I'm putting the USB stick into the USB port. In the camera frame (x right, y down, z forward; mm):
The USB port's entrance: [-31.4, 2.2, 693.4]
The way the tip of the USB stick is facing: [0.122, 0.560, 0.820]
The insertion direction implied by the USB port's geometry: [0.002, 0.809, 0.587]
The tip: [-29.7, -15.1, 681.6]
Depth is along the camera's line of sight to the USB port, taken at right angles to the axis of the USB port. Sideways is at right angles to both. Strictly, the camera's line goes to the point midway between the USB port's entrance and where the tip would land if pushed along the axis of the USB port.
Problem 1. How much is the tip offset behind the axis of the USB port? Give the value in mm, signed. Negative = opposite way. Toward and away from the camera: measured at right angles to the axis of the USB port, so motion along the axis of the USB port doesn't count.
0.5
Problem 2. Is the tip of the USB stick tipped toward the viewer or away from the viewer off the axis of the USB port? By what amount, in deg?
19.3° away
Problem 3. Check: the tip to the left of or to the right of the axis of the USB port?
right
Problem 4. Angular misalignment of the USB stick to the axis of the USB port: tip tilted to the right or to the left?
right
